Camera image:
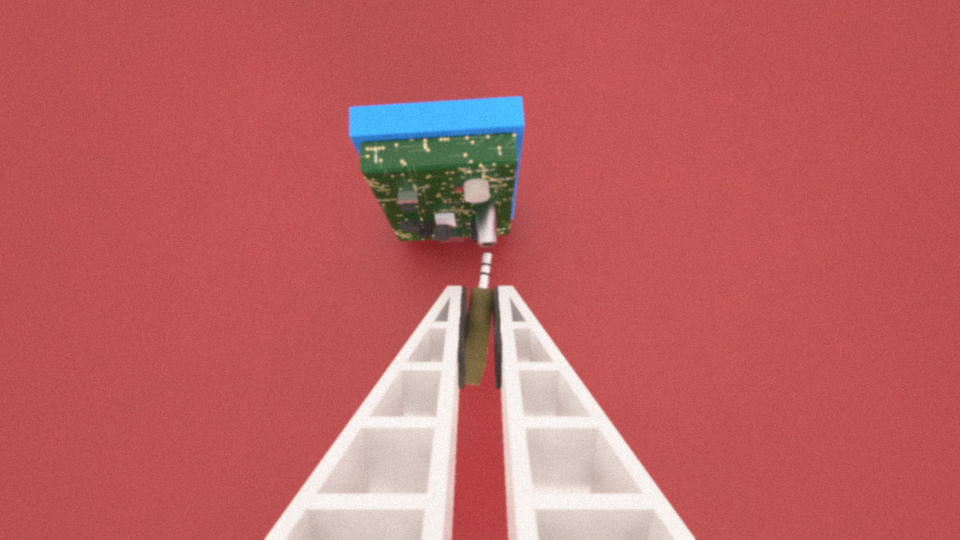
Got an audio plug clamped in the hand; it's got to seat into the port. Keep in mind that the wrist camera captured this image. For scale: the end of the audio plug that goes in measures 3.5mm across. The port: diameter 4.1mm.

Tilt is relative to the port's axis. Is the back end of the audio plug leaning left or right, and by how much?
Left, 11°

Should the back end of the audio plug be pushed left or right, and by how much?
Right, 11°

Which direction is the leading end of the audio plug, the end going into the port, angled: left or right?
right

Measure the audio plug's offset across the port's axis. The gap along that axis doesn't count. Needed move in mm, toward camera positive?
7 mm

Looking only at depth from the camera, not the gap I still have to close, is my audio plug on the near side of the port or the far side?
It's on the far side.
